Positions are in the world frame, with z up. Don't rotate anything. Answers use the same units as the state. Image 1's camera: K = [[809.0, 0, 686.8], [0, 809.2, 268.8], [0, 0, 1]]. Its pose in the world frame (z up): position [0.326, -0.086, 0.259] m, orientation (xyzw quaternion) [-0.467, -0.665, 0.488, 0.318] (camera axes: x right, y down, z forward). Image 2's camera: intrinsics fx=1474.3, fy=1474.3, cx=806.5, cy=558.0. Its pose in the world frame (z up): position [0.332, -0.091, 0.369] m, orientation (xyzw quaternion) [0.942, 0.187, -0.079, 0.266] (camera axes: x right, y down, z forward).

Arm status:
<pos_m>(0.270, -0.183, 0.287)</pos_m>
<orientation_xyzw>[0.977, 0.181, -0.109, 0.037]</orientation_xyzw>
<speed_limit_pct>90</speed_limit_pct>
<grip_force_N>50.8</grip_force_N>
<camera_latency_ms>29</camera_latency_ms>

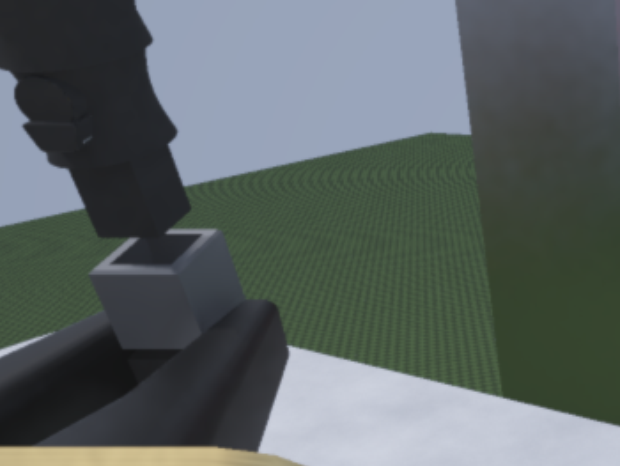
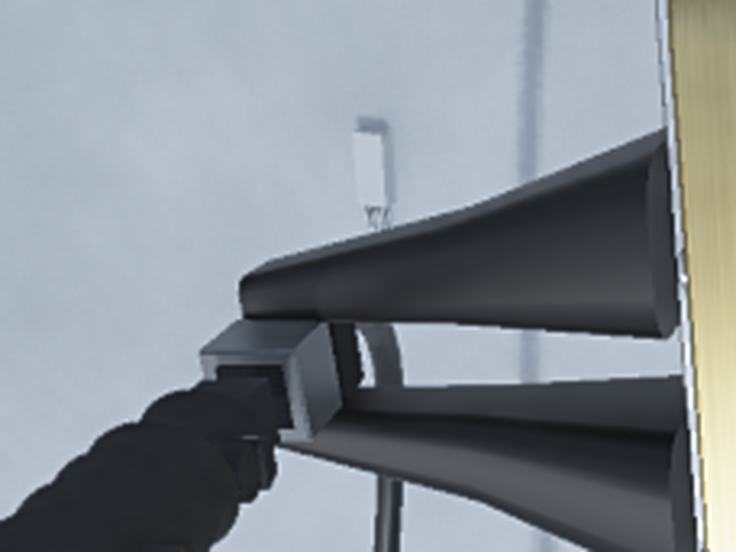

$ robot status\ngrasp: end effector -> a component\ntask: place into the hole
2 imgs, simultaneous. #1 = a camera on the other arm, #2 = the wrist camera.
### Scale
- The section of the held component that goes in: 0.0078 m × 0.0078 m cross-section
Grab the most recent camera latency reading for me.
29 ms
